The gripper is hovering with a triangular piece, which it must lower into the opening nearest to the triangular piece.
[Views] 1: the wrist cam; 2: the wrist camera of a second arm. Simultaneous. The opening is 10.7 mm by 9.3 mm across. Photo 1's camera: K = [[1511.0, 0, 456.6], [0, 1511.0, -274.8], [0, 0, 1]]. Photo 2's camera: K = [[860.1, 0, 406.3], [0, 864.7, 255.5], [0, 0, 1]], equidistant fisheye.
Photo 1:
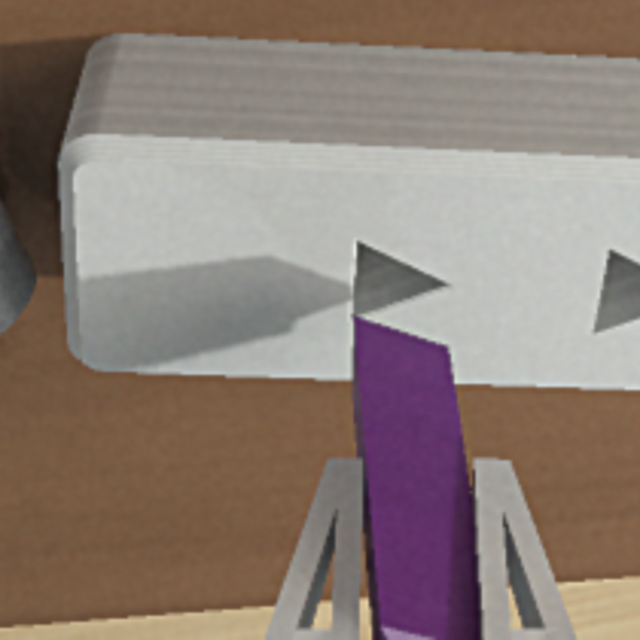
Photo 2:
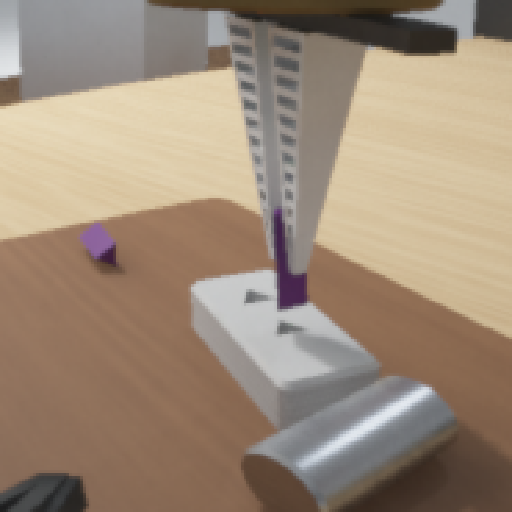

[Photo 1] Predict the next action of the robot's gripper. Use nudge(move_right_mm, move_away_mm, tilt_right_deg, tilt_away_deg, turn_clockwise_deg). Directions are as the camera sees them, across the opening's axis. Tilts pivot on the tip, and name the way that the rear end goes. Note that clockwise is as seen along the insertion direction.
nudge(0.1, 0.0, -6, 0, 2)
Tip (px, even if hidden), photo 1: [384, 346]
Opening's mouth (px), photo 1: [386, 283]
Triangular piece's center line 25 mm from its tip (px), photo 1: [413, 616]
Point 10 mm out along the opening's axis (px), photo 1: [384, 372]
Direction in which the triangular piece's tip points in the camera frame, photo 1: [-0.13, -0.48, 0.86]
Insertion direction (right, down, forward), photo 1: [-0.03, -0.48, 0.88]
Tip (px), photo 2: [288, 306]
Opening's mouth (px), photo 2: [287, 327]
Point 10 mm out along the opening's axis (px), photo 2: [288, 297]
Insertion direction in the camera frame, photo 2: [-0.06, 0.93, 0.36]
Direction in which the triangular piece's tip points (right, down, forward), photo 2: [0.00, 0.96, 0.28]
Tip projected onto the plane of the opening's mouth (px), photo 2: [288, 328]
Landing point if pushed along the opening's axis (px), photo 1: [385, 284]
